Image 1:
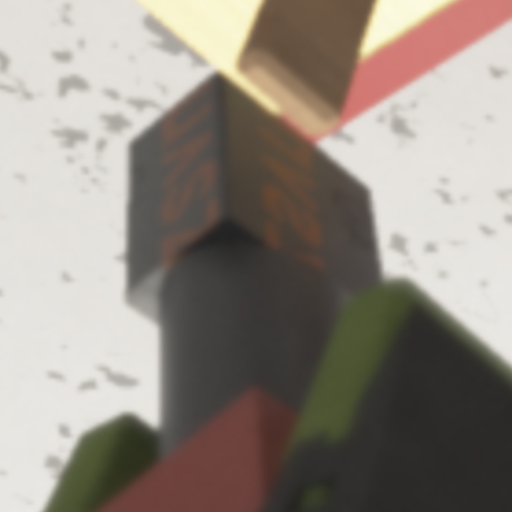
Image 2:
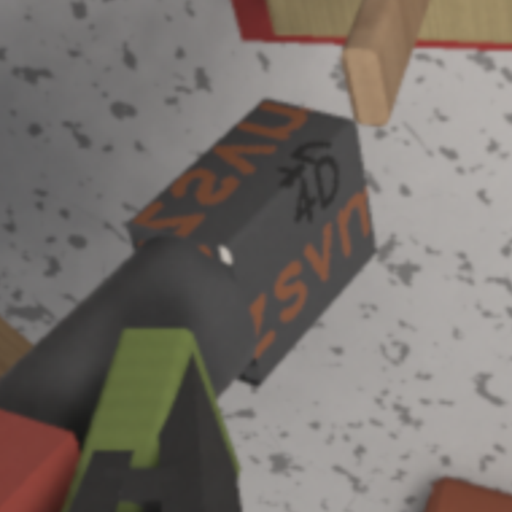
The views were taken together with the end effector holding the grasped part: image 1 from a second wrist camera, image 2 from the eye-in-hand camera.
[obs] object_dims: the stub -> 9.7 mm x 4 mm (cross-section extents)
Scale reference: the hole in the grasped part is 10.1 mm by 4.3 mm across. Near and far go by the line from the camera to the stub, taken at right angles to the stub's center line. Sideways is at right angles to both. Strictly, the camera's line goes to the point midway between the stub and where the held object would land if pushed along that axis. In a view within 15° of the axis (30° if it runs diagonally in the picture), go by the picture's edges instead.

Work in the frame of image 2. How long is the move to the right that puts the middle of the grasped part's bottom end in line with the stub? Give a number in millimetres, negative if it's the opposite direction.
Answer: 0.9
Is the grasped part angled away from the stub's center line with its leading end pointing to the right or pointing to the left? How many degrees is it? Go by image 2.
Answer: Right, 17°
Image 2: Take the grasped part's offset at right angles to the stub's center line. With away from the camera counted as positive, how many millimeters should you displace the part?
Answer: -2.0 mm
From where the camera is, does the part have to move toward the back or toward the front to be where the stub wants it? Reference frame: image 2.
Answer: front
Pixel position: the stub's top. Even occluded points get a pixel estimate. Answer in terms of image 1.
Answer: (285, 100)
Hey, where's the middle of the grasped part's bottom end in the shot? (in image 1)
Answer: (253, 168)
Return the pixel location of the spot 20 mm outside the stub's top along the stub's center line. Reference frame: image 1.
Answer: (231, 247)
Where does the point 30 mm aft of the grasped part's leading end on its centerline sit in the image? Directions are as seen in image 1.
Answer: (268, 383)
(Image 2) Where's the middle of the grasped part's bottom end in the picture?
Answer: (322, 177)
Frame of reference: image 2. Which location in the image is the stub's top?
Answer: (363, 94)
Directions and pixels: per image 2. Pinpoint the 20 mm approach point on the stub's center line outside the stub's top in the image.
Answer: (318, 216)
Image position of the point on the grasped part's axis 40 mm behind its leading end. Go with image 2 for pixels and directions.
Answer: (72, 433)
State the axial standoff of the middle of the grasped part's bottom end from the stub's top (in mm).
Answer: 12.3 mm
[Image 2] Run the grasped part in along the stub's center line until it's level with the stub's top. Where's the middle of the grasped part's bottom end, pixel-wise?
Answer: (349, 104)
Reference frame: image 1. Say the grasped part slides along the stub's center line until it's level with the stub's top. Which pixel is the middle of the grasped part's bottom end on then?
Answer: (285, 81)
